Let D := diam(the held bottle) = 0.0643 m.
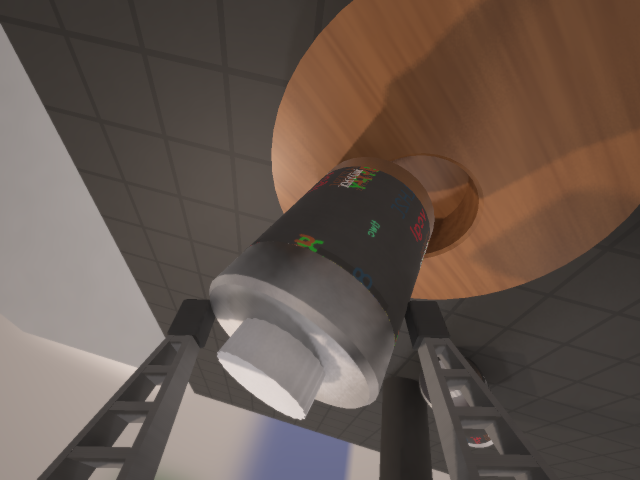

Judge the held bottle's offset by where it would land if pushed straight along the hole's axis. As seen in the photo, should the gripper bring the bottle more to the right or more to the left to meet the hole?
It should bring it more to the right.
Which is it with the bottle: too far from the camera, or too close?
Too close to the camera, 10.5 mm.
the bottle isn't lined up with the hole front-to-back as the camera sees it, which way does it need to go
back, away from the camera
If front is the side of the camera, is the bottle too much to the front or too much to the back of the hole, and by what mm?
Too much to the front, 10.5 mm.
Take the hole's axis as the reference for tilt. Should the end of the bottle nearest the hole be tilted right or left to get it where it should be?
left
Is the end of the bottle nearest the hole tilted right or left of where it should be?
right
